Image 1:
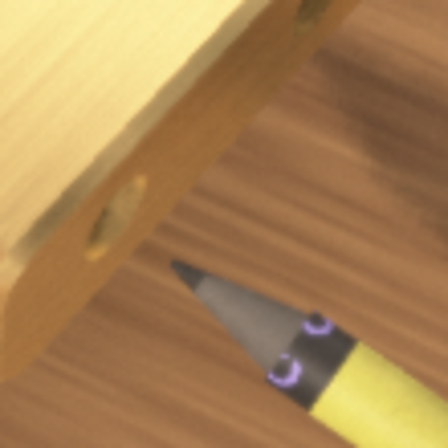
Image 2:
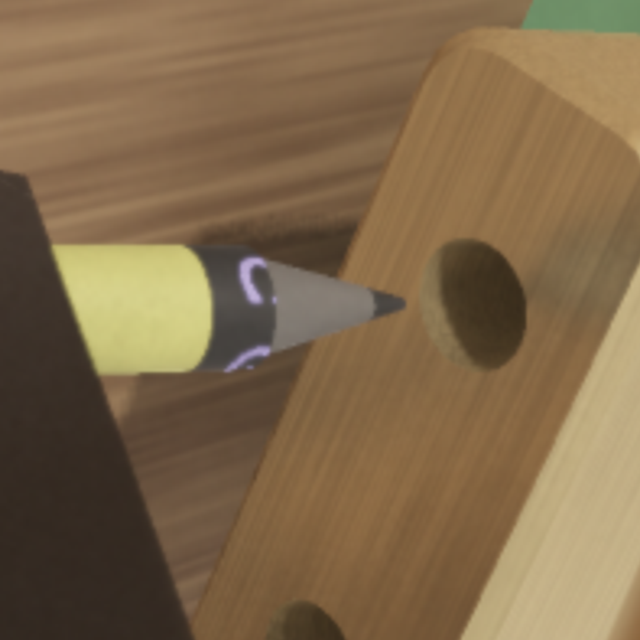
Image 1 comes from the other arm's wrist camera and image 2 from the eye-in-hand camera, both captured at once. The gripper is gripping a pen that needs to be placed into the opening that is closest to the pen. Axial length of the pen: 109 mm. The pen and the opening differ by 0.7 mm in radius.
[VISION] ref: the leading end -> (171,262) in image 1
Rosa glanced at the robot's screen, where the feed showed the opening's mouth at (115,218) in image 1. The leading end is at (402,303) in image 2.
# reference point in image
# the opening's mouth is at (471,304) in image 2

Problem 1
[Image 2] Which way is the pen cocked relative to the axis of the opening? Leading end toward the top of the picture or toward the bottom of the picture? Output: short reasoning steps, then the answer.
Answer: Leading end at (402,303)
20 mm back along its center line: (163,307)
If it were straight, that would be at (203,323)
The difference has a component of 20.0 px toward the top of the picture
At about 15.61 px/mm, that's 20.0 / 15.61 = 1.3 mm
Its tail end leans asin(1.3 / 20) = 4° that way, so its leading end points toward the bottom of the picture
Final answer: down
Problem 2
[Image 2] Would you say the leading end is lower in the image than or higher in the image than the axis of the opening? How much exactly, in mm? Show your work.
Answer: Leading end at (402,303), opening at (471,304)
Gap along the axis ≈ 6.9 mm
Pushed straight in, it lands at (463,297)
Its miss has a component of 8.1 px toward the top of the picture
Scale that way ≈ 14.11 px/mm
Offset = 8.1 / 14.11 = 0.6 mm
Final answer: 0.6 mm higher
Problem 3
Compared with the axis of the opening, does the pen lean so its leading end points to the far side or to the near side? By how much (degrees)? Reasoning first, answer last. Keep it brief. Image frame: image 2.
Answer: If it were straight, the pen would be seen about 40° from end-on
It's seen about 52° from end-on
Its tail end leans 52 - 40 = 12° to the far side, so its leading end points to the near side
Final answer: 12 degrees to the near side
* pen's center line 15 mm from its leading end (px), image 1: (301,353)
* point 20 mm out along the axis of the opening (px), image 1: (284,334)
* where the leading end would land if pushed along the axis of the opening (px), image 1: (114,223)
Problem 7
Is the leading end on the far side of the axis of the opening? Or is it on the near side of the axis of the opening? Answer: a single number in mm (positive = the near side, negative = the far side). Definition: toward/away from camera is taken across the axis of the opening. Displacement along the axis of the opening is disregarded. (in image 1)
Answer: -0.8
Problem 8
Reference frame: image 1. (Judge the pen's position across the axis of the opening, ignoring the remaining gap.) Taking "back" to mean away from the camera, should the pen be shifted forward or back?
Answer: forward
